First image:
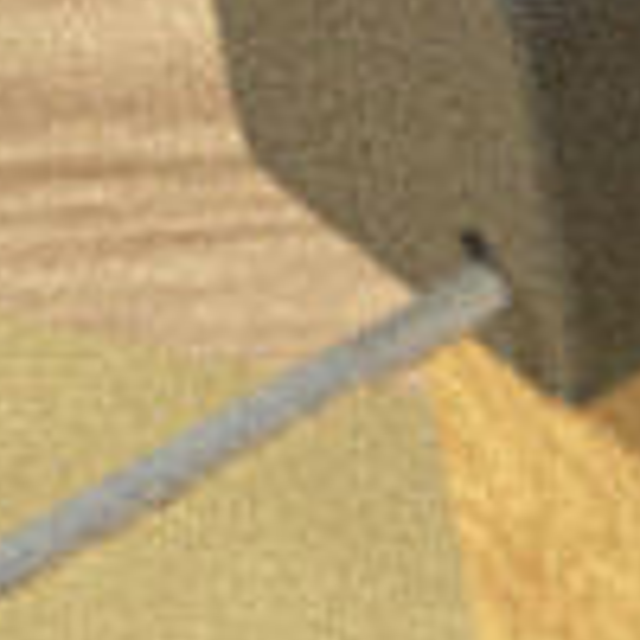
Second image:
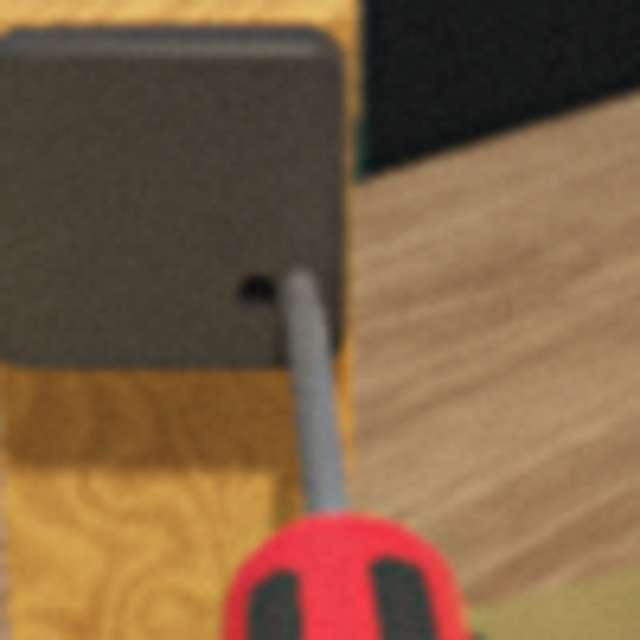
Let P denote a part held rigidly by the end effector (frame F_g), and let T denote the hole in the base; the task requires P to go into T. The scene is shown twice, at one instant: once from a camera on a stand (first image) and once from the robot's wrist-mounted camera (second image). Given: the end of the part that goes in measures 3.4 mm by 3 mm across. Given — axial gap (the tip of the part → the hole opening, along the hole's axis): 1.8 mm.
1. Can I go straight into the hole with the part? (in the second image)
Not yet. Swing the part's rear end 3° left and 3° away from the camera, pivoting on its leading end. Move the part 3.9 mm left and 1.6 mm away from the camera. Then push it straight in.
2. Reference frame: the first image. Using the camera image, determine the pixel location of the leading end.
x=492, y=288
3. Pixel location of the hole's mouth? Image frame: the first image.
x=480, y=257
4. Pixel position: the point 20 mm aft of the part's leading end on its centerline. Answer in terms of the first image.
x=205, y=455
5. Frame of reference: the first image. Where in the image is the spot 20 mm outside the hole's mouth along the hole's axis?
x=185, y=425
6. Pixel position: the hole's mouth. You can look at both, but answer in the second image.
x=257, y=292
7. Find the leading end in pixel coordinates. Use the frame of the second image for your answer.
x=300, y=287
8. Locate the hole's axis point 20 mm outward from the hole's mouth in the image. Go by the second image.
x=248, y=371
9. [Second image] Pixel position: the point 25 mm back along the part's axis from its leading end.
x=311, y=375
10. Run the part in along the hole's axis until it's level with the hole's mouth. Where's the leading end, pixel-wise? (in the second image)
x=300, y=280
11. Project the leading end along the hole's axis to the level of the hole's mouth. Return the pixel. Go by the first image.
x=519, y=273
